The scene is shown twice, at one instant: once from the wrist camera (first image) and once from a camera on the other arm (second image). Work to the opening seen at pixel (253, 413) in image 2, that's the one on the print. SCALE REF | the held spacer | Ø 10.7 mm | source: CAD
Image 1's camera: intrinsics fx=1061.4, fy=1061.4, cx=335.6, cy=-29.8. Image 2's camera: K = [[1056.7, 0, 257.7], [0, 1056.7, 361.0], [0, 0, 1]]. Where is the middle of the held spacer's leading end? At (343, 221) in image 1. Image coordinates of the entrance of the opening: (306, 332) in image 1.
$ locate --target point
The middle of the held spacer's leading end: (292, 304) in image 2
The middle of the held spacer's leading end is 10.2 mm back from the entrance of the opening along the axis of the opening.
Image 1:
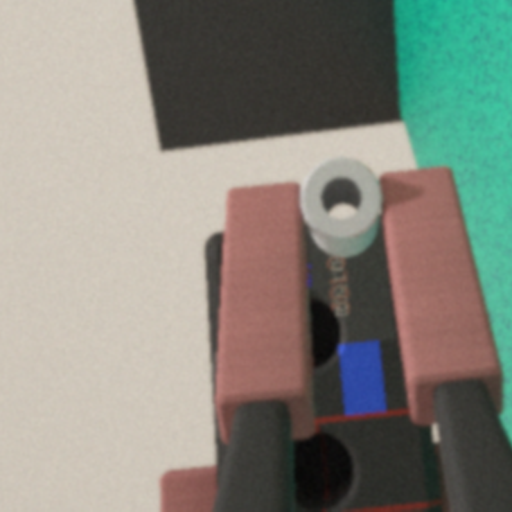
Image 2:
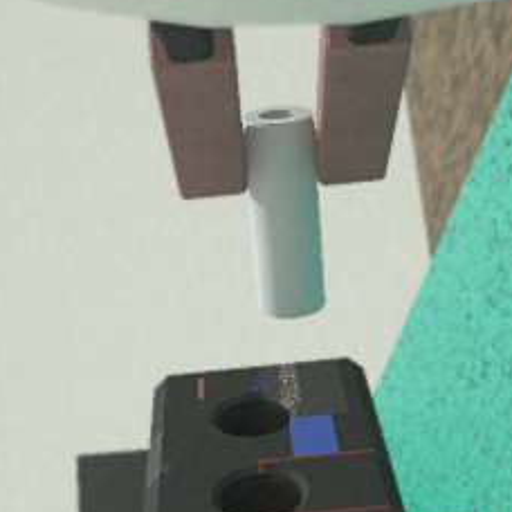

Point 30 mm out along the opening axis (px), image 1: (296, 331)
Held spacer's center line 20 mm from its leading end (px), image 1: (342, 207)
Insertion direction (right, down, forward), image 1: [0.02, 0.33, 0.94]
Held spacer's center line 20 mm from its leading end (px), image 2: (282, 184)
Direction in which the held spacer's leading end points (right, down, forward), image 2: [0.09, 0.88, 0.46]
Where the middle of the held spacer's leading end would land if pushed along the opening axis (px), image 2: (296, 360)
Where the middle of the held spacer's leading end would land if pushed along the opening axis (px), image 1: (344, 228)
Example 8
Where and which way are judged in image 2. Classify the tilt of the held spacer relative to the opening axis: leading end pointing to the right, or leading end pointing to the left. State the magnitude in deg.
0°
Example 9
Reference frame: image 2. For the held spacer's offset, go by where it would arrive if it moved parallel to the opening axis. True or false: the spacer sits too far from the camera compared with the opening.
True
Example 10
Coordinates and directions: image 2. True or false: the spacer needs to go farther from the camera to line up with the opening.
False
